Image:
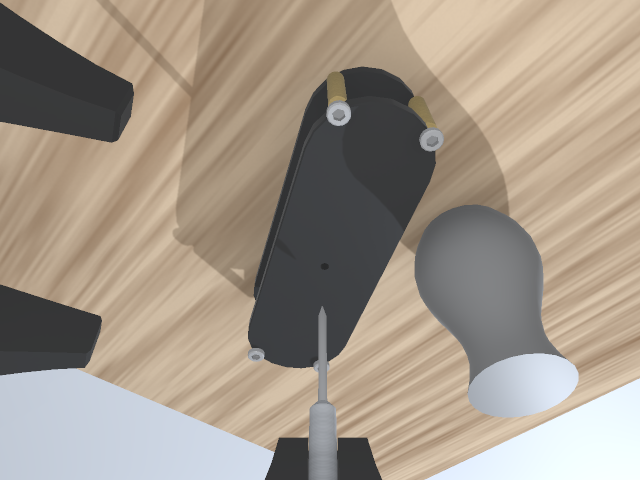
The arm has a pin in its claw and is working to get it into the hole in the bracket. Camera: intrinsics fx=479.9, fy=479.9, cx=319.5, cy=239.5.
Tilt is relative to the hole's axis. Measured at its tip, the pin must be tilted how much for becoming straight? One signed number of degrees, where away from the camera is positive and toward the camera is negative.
+8°
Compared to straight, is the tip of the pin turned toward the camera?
Yes
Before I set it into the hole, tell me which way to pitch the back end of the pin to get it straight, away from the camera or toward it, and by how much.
Toward the camera by 8°
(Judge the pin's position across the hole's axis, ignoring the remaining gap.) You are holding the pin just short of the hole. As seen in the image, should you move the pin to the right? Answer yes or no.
Yes
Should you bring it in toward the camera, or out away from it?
In toward the camera
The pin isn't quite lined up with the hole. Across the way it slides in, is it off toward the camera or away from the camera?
away
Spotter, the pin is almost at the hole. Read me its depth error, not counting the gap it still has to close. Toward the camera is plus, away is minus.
-8.8 mm
